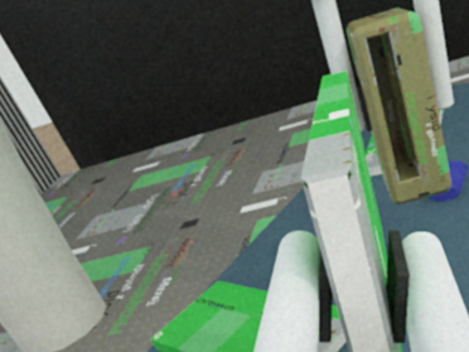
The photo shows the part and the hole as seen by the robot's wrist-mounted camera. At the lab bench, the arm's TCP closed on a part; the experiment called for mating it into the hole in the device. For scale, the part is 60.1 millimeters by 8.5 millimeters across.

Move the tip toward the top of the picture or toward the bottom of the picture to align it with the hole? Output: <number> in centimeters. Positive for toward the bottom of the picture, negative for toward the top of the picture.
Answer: -0.9
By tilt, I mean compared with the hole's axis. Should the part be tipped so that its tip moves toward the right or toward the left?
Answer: Its tip should move toward the left.
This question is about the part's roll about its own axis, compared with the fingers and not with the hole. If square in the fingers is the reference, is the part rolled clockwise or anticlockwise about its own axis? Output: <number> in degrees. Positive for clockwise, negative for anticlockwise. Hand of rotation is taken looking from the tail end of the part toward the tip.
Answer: -14
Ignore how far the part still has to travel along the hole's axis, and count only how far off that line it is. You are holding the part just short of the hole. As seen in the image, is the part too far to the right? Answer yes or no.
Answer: No
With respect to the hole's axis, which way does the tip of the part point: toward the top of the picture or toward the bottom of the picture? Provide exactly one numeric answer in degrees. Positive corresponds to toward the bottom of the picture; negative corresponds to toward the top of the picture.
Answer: 0
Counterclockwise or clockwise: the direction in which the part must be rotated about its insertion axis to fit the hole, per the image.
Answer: counterclockwise
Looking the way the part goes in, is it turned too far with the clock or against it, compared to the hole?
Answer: With it
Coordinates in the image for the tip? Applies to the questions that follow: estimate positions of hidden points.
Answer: (353, 156)
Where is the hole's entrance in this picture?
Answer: (394, 111)
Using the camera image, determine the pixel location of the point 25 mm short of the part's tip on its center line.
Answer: (355, 175)
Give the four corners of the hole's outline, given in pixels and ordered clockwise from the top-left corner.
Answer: (366, 39), (389, 32), (420, 176), (399, 182)
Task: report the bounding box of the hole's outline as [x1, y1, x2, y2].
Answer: [366, 32, 420, 182]
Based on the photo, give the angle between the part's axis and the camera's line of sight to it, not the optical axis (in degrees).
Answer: 15°
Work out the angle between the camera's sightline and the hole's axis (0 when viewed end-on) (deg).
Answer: 14°
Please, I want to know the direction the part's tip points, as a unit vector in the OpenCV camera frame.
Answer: [0.01, -0.43, 0.90]
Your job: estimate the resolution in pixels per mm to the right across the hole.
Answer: 2.4
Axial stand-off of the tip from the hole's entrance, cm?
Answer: Hard to tell from nearly end-on: roughly 2 to 4.6 cm. A side view would settle it.
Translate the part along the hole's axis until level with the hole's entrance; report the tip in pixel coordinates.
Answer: (348, 134)
